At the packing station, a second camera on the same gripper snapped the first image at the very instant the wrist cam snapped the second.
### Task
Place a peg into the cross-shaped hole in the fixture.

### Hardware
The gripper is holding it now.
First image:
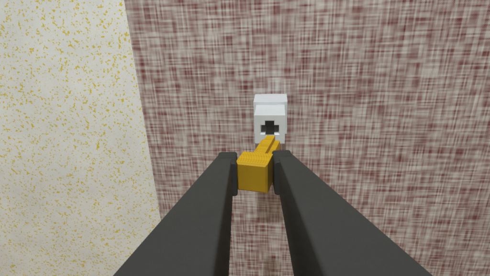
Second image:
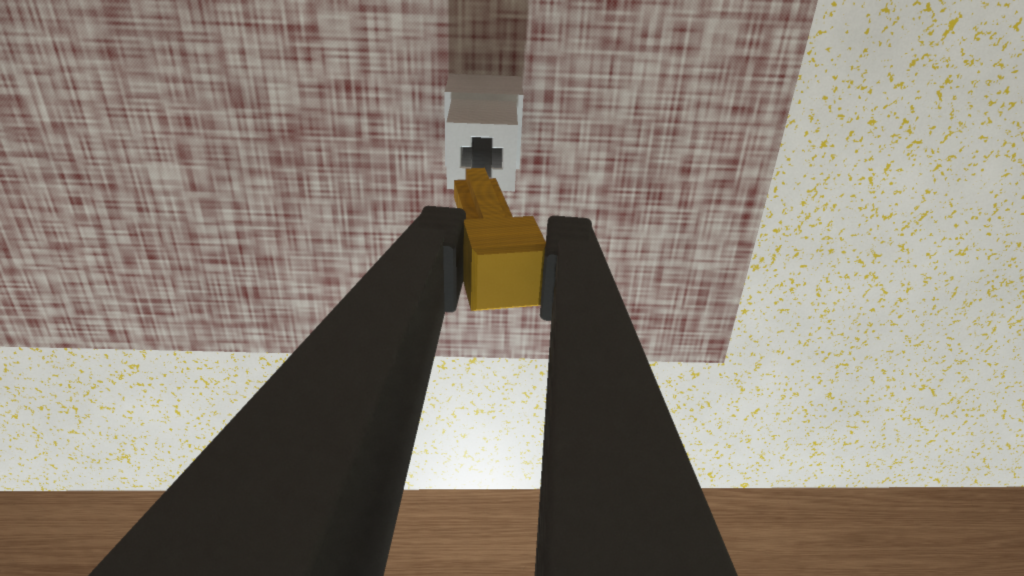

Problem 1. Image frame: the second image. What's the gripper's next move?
Swing the peg's back end 11 degrees left, pivoting on its tip. Shift the peg 1.3 mm right. Then slide it straight in.
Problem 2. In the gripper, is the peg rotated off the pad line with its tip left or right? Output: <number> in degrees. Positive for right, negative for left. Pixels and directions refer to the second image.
-16
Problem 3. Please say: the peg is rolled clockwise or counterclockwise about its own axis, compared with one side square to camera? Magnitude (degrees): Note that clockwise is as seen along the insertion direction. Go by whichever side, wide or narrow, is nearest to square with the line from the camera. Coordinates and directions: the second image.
19 degrees clockwise
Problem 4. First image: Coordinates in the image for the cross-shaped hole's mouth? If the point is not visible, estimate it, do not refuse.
[269, 129]
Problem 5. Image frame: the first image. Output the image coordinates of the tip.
[271, 143]
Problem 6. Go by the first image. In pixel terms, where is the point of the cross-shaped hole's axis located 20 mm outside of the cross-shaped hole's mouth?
[269, 142]
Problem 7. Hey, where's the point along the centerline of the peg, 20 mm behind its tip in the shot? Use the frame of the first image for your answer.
[263, 157]
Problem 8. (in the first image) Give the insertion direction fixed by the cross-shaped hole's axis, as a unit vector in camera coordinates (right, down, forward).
[0.09, -0.39, 0.92]
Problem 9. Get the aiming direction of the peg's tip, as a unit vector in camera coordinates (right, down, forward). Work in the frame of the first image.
[0.28, -0.35, 0.89]
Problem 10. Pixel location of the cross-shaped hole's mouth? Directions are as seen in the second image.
[481, 157]
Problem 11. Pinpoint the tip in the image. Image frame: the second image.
[474, 186]
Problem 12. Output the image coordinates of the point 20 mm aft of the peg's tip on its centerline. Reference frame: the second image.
[488, 224]
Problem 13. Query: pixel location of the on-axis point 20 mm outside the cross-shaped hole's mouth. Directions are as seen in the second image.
[479, 186]
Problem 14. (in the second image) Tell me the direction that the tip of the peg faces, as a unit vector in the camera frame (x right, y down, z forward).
[-0.20, -0.55, 0.81]
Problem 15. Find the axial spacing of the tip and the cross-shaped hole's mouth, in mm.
21.0
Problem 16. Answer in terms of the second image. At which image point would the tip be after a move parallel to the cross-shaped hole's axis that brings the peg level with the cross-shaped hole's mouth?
[476, 156]
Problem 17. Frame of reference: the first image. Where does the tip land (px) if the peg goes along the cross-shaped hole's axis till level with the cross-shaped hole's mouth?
[271, 130]
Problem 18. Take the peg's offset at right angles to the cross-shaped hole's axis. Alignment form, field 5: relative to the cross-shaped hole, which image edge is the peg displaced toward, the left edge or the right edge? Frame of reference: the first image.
Right edge
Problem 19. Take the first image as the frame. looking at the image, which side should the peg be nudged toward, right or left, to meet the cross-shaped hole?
left
